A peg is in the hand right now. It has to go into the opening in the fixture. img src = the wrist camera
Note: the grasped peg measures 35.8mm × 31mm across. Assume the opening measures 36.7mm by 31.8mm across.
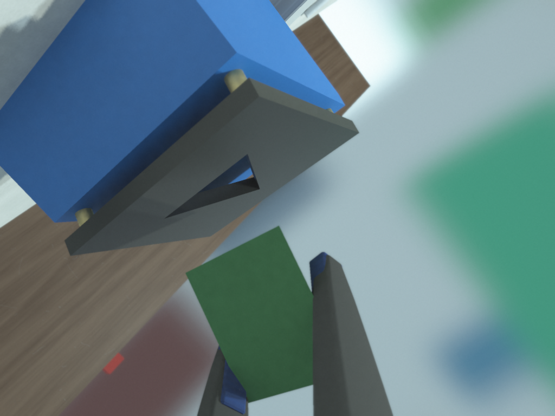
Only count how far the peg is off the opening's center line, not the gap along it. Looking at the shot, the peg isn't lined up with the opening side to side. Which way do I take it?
Right
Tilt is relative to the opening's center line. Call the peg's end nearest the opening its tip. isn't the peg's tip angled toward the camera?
yes
